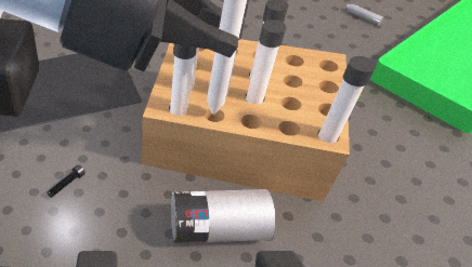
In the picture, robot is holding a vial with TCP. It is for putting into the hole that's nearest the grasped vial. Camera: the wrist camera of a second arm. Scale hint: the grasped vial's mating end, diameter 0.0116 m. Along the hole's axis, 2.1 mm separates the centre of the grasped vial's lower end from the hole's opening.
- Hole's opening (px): [214, 114]
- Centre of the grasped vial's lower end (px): [213, 112]
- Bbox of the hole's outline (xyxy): [204, 108, 224, 122]
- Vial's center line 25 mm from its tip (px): [219, 83]
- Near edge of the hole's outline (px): [213, 121]
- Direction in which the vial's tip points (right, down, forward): [0.01, 0.63, 0.77]
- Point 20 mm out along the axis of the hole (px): [218, 92]
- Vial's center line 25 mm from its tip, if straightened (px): [218, 83]
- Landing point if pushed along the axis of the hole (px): [213, 114]
